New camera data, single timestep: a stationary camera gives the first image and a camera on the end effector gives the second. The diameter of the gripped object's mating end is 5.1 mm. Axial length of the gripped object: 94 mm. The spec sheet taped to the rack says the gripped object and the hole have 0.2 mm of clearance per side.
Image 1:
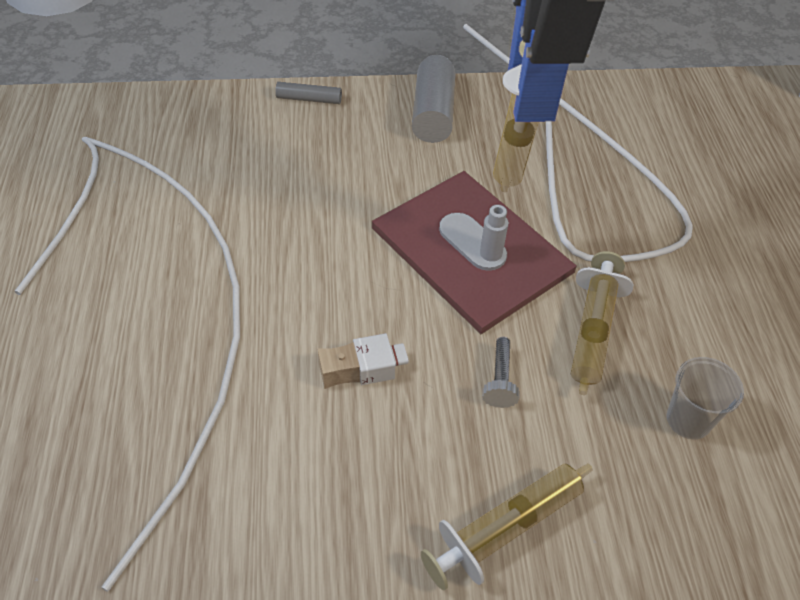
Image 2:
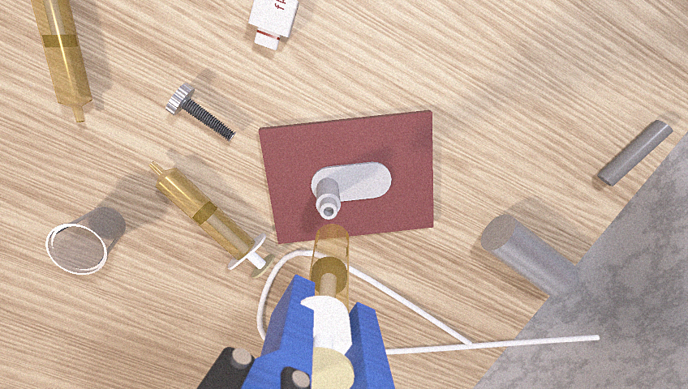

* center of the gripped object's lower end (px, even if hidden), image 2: (333, 228)
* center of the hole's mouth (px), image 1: (498, 210)

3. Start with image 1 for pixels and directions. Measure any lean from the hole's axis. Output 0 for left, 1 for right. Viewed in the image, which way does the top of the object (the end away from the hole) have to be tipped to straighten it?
0

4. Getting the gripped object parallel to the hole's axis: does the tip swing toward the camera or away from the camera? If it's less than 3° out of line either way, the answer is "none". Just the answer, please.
none

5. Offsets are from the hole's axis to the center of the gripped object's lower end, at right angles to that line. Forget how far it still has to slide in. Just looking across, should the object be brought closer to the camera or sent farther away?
closer

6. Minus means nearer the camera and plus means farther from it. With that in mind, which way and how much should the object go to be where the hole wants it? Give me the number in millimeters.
-4 mm
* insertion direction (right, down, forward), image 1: [-0.03, 0.62, 0.78]
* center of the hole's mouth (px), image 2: (328, 211)
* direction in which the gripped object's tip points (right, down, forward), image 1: [-0.08, 0.58, 0.81]
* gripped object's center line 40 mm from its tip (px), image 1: (518, 136)
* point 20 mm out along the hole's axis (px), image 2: (329, 228)
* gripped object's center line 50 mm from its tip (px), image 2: (328, 286)
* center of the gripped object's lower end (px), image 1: (504, 189)
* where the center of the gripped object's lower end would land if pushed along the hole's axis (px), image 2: (332, 217)
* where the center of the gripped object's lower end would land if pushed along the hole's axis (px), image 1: (501, 206)
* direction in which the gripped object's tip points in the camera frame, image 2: [0.02, -0.38, 0.92]

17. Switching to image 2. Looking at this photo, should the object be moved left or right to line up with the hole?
It should be moved left.

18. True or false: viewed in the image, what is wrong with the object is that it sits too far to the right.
True
